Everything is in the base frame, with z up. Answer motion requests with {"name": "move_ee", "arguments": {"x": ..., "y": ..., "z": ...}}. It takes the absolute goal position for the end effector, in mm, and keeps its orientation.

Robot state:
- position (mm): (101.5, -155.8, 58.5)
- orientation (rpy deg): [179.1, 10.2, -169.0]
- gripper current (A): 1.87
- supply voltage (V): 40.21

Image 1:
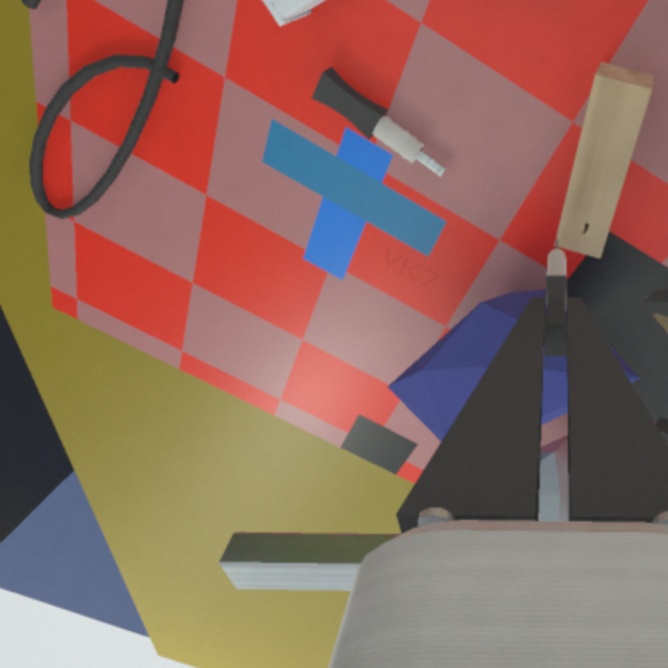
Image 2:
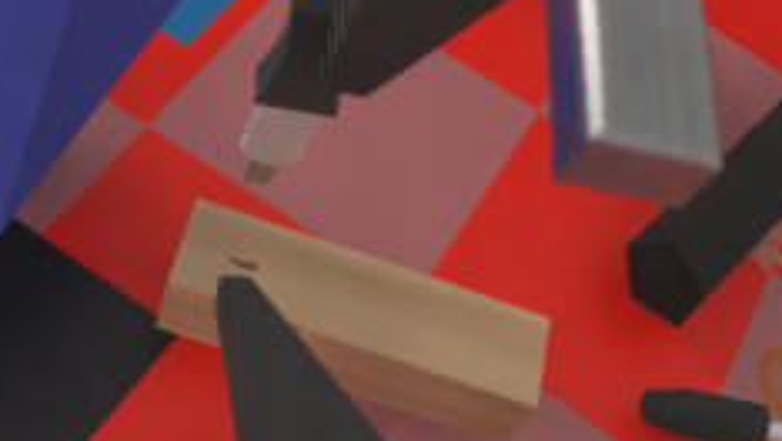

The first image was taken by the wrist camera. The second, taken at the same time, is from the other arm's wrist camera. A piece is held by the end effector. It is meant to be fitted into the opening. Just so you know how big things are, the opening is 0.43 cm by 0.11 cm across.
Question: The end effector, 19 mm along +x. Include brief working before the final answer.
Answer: Now at (101.5, -155.8, 58.5)
Move by (19.0, 0.0, 0.0)
x: 101.5 + 19.0 = 120.5
y: -155.8 + 0.0 = -155.8
z: 58.5 + 0.0 = 58.5
So: {"name": "move_ee", "arguments": {"x": 120.5, "y": -155.8, "z": 58.5}}
